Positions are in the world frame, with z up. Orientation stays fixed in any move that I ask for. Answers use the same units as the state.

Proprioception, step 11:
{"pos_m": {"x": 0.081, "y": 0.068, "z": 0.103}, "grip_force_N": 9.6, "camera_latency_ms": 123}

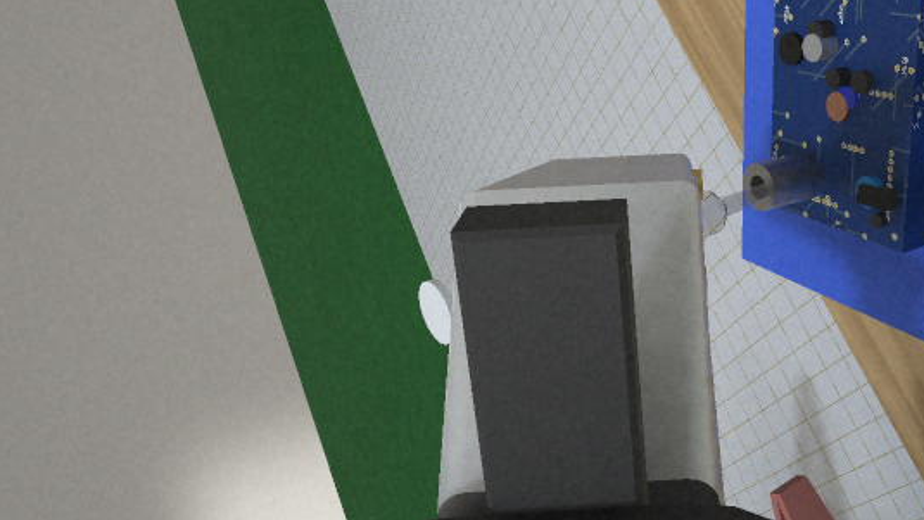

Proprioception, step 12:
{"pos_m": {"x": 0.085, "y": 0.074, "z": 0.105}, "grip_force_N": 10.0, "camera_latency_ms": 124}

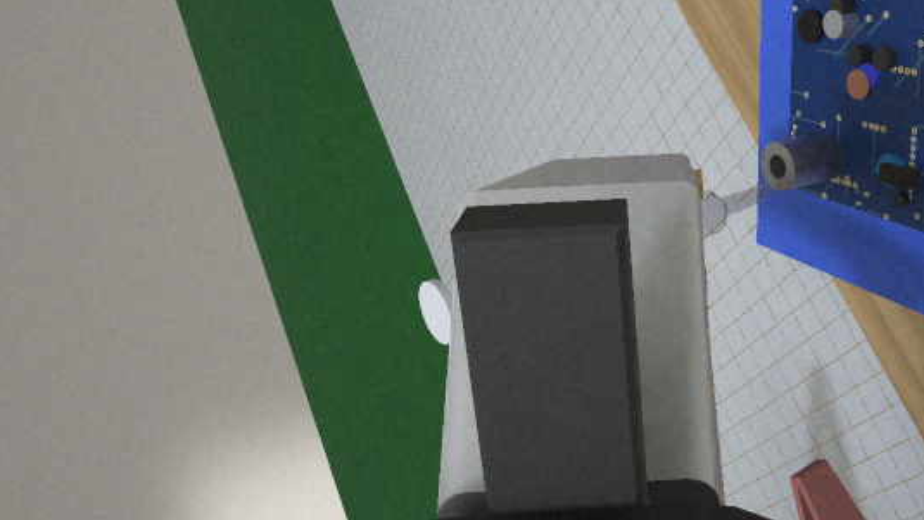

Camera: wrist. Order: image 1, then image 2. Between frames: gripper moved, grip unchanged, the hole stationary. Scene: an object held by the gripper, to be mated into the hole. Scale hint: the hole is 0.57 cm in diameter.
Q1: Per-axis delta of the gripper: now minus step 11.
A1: {"x": 0.004, "y": 0.006, "z": 0.002}
